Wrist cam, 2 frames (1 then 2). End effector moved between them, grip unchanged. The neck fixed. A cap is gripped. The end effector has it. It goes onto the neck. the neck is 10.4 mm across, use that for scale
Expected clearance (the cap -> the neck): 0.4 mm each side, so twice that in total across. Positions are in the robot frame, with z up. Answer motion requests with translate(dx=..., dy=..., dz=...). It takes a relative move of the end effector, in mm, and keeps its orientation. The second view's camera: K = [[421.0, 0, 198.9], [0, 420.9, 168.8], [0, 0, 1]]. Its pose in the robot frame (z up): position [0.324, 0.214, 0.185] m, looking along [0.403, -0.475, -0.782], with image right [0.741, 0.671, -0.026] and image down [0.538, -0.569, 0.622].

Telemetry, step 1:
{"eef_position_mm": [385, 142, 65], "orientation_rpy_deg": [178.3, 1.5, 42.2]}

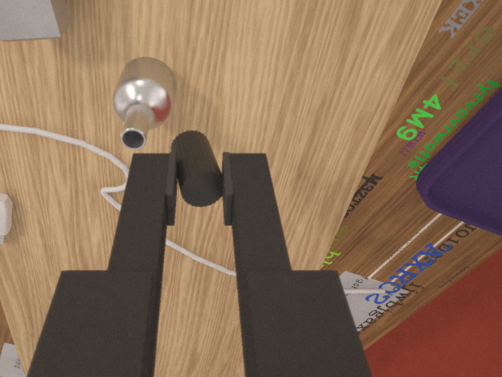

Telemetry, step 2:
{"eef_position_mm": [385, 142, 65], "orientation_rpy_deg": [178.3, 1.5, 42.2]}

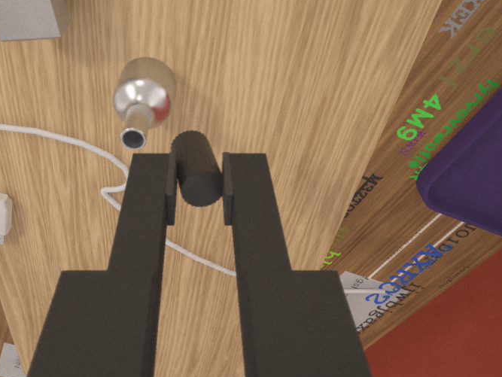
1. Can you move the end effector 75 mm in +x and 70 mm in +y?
translate(dx=75, dy=70, dz=0)
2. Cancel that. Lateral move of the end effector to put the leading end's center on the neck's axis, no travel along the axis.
translate(dx=-17, dy=-15, dz=0)
